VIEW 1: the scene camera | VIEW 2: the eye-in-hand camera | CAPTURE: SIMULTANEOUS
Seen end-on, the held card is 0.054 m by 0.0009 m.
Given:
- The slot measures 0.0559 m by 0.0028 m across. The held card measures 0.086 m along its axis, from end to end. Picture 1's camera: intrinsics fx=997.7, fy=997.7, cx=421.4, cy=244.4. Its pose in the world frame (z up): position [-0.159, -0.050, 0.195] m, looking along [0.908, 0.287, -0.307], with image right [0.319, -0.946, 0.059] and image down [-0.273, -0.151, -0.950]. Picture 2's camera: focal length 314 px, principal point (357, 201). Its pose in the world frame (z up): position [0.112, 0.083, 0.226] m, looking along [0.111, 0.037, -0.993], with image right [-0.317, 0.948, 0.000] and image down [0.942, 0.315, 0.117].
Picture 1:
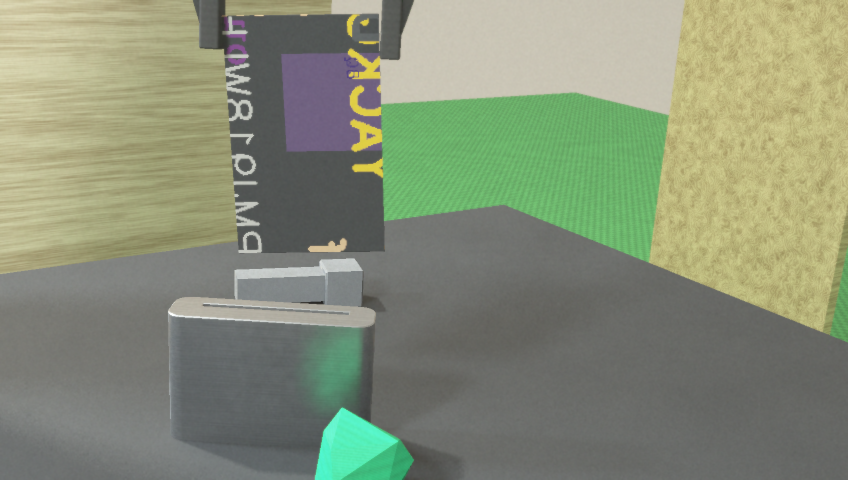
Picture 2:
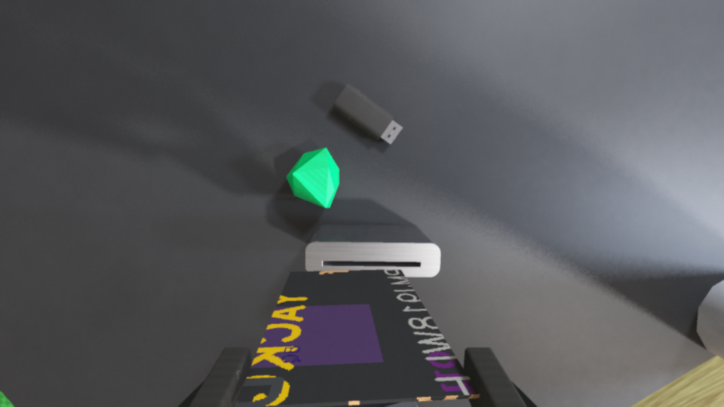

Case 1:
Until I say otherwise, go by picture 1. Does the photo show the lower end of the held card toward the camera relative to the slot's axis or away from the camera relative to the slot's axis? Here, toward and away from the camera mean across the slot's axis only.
toward
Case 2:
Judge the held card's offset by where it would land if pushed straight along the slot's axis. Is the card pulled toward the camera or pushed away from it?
pulled
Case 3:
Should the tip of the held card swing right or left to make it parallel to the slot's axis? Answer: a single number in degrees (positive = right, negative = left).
-4
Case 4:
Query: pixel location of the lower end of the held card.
(311, 252)
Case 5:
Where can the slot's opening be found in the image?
(276, 308)
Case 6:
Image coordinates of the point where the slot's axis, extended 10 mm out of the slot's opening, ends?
(276, 284)
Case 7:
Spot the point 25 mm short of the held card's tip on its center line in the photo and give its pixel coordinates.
(308, 186)
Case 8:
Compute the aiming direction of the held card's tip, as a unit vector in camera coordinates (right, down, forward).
[0.01, 0.95, 0.31]
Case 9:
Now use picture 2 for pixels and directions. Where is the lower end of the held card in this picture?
(346, 271)
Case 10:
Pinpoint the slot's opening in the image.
(371, 264)
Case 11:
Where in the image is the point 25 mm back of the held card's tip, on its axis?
(348, 291)
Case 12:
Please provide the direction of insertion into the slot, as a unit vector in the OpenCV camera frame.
[0.00, -0.12, 0.99]
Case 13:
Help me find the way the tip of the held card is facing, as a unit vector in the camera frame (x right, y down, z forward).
[-0.07, -0.12, 0.99]
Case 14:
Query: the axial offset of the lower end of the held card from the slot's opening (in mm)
25.2
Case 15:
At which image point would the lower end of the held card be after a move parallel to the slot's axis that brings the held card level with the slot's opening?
(347, 256)
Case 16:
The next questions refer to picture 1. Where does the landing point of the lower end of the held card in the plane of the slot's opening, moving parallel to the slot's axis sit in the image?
(310, 315)
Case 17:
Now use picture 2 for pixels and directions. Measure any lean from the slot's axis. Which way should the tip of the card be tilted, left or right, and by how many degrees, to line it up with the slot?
Right, 4 degrees
